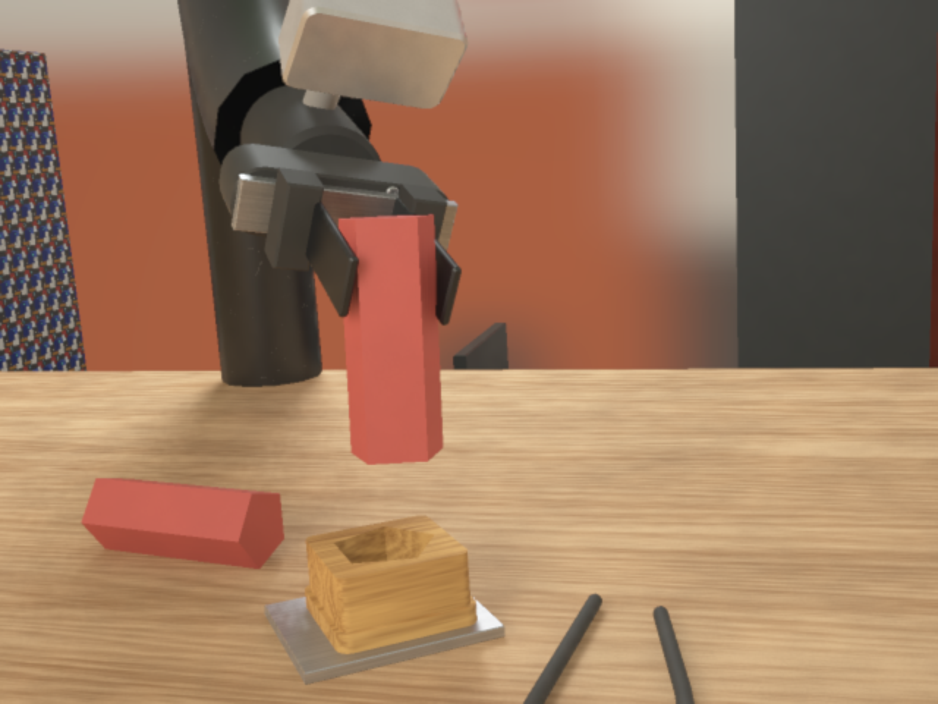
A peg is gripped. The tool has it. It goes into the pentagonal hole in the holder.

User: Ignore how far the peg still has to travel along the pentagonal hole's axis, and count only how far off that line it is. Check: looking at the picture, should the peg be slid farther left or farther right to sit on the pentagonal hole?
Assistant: Farther left
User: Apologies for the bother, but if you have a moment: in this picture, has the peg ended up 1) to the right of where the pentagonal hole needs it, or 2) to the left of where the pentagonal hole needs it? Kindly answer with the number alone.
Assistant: 1
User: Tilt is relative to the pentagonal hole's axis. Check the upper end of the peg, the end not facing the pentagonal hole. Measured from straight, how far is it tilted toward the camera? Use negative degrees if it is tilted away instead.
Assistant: -3°
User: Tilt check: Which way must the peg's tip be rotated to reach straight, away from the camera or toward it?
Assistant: The tip must be rotated 3° away from the camera.
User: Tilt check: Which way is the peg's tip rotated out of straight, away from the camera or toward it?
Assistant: The tip is rotated 3° toward the camera.
